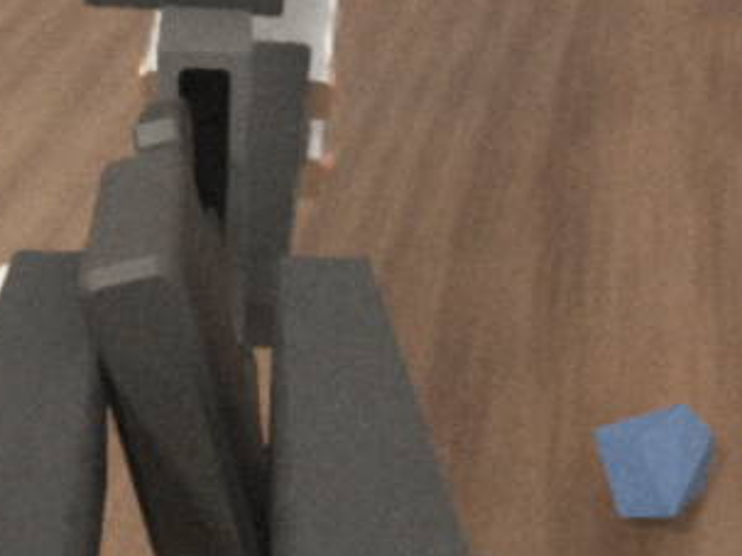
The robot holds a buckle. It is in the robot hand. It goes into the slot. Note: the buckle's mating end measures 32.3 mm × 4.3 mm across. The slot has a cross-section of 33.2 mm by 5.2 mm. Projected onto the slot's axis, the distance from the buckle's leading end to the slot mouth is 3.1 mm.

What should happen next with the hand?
Turn the buckle 16° clockwise, as seen from its rear end. Then slide it straight in.
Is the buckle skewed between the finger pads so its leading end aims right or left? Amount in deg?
Right, 1°
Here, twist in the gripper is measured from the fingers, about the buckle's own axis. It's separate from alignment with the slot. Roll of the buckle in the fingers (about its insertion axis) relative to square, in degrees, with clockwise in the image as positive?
-16°
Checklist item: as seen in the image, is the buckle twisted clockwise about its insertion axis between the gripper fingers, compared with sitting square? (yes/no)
No
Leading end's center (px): [201, 241]
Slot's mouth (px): [200, 230]
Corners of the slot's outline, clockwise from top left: [177, 67], [232, 68], [222, 383], [170, 382]
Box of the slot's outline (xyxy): [170, 67, 232, 383]
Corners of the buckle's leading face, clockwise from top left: [141, 106], [185, 95], [258, 370], [216, 379]
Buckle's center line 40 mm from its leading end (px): [192, 447]
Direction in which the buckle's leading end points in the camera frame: [0.00, -0.28, 0.96]
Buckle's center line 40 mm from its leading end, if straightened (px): [197, 456]
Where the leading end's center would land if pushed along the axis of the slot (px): [201, 228]
